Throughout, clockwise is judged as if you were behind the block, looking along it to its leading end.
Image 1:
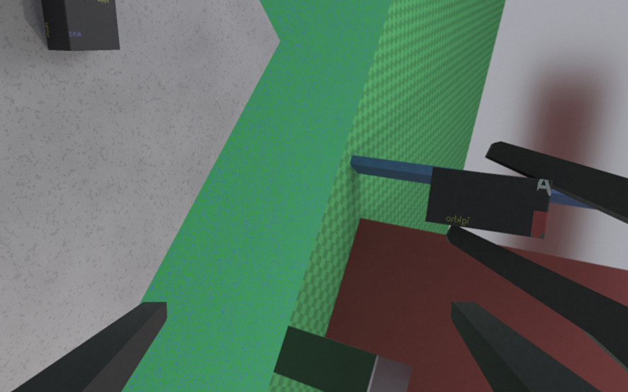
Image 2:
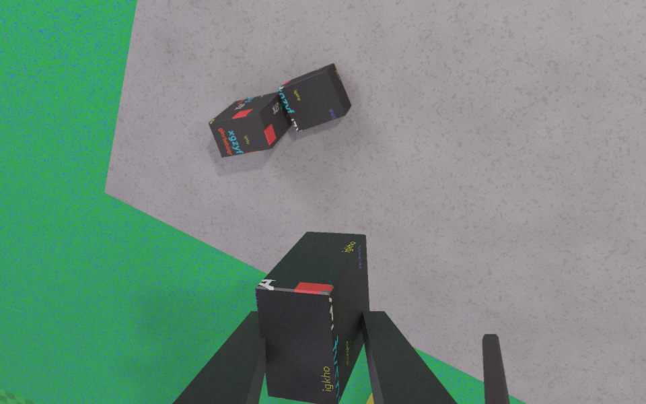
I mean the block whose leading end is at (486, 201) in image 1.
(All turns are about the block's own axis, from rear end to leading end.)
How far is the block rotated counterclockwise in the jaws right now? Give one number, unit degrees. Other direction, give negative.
-18
